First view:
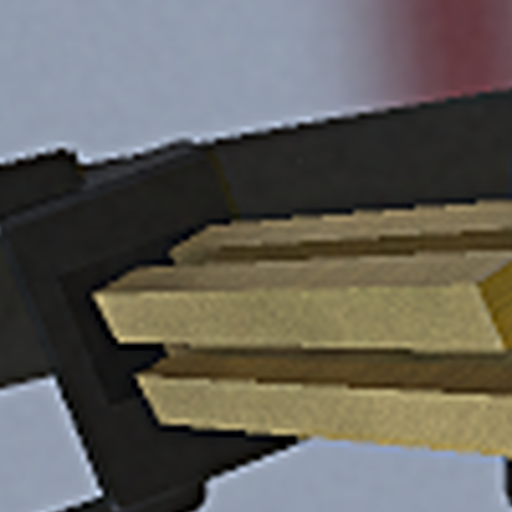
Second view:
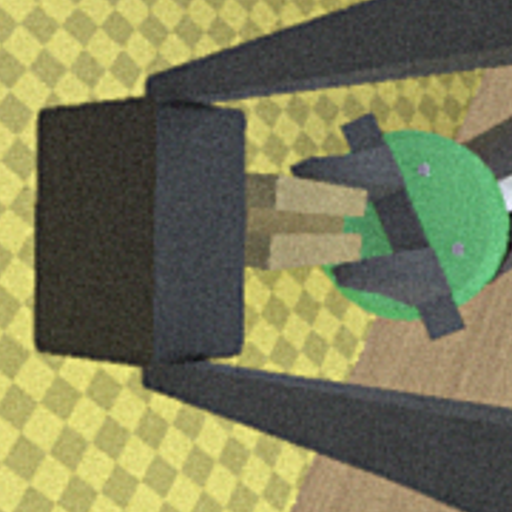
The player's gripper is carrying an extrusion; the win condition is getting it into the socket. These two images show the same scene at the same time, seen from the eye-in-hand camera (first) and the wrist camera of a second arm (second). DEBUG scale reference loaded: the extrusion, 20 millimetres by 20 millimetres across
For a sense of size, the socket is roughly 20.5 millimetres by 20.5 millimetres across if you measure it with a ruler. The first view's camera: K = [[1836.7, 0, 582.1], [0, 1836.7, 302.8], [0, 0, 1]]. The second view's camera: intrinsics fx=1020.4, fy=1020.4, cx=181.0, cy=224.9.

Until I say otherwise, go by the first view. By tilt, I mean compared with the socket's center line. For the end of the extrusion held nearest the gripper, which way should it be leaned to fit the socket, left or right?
left

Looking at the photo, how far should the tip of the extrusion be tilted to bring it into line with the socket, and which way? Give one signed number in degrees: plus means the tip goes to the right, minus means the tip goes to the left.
21°

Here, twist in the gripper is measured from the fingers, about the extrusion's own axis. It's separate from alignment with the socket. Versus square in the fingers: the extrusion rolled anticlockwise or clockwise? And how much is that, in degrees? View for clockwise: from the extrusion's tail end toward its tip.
Anticlockwise, 29°

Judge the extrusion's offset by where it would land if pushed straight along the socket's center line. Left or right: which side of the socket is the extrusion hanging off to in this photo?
right

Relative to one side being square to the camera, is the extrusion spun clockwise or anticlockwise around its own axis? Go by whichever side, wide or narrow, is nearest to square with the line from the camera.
Anticlockwise

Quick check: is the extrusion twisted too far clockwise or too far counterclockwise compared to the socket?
counterclockwise

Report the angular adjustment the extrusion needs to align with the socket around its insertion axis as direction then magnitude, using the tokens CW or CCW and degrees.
CW 6

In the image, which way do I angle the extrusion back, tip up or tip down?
Tip up

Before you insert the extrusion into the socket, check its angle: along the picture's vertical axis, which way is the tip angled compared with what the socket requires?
Down

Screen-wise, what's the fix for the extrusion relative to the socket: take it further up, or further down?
Take it further down on the screen.

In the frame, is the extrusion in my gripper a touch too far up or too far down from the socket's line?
up
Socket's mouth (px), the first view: [151, 316]
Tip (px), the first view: [186, 323]
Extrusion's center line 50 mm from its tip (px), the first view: [384, 324]
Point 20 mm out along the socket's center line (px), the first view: [166, 338]
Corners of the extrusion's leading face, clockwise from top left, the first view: [93, 294], [212, 225], [273, 350], [160, 423]
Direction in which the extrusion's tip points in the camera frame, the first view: [-0.63, 0.01, 0.78]
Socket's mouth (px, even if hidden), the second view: [188, 216]
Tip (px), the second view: [228, 217]
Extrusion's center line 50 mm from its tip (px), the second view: [293, 220]
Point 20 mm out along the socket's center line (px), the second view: [254, 218]
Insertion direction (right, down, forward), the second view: [-0.70, -0.01, -0.72]
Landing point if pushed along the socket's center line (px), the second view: [176, 215]
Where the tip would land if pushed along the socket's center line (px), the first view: [173, 307]
